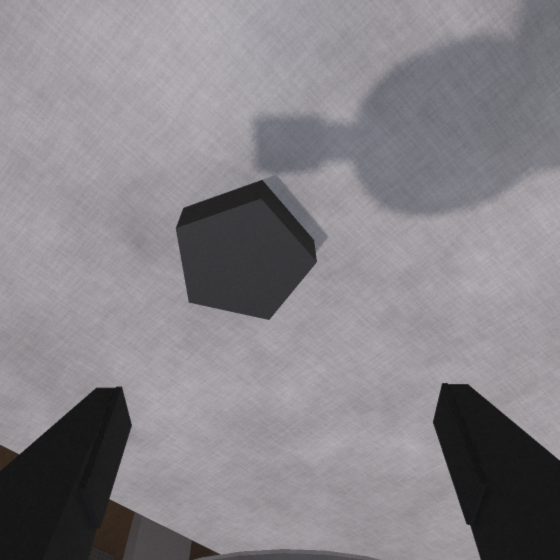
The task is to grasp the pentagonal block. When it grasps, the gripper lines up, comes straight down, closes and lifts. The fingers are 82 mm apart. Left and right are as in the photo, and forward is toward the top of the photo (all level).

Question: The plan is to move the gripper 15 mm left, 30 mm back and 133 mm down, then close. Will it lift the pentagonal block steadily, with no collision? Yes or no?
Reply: Yes

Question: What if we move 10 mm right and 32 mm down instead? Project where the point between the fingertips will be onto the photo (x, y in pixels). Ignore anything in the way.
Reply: (311, 327)

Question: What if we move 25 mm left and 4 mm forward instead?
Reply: (186, 393)

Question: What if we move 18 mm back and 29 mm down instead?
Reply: (281, 375)

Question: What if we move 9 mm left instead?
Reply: (249, 404)

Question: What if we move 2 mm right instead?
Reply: (290, 404)

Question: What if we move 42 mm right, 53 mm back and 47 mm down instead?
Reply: (384, 408)

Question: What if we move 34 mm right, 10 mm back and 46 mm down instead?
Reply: (378, 323)

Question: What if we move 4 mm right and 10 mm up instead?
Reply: (299, 436)
